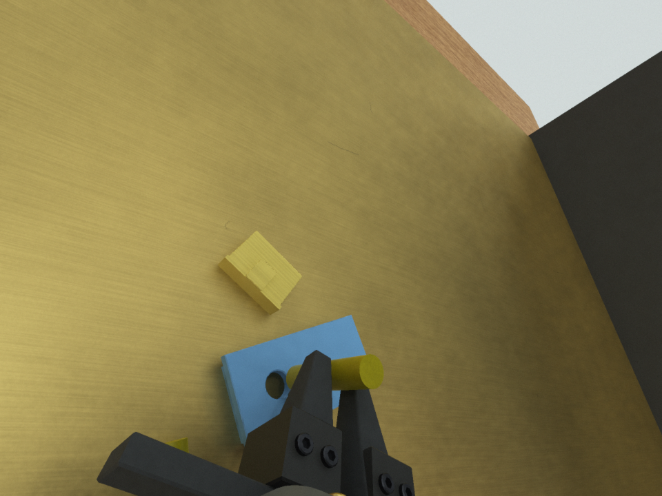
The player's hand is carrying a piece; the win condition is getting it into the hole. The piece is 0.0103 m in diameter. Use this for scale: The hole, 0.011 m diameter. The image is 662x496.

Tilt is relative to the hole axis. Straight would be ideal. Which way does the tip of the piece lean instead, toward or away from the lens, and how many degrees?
Away from the lens, 2°
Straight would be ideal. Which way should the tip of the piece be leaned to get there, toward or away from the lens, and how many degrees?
Toward the lens, 2°
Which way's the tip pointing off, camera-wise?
Away from the camera.
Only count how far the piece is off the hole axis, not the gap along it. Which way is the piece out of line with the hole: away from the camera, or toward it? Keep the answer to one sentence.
It is out of line away from the camera.
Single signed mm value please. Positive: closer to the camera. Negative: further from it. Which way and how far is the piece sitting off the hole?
-5
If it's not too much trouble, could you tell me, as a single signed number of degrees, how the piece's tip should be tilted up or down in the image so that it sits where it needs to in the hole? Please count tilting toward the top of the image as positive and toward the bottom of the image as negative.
-5°
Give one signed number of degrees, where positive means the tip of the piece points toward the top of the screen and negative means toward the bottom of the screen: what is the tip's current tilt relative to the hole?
5
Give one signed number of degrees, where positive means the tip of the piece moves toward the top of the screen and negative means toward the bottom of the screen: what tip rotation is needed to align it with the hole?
-5
